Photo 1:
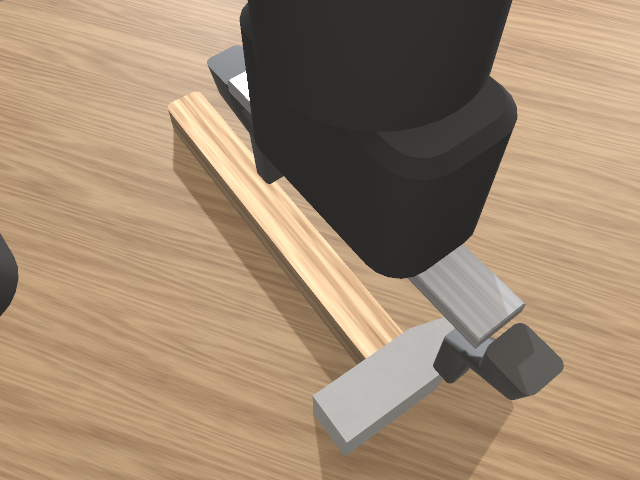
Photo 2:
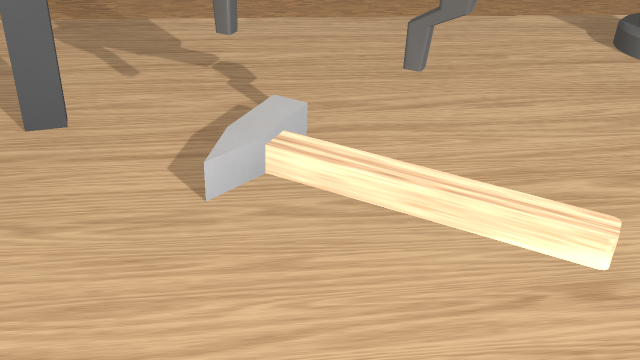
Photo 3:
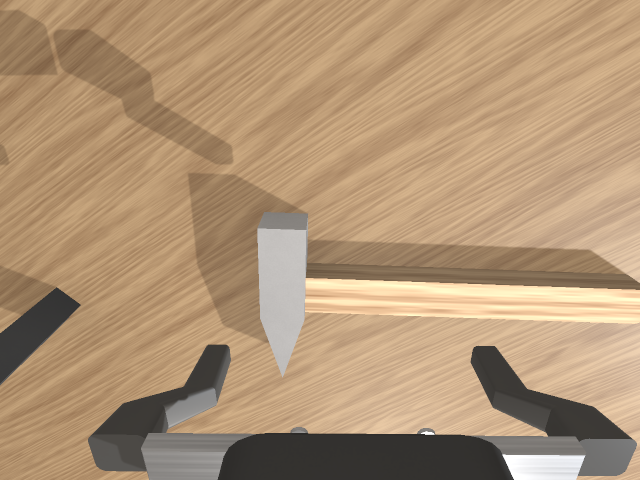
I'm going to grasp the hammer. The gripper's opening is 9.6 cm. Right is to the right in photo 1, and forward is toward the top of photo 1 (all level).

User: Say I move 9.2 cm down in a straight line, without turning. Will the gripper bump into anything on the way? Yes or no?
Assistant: Yes
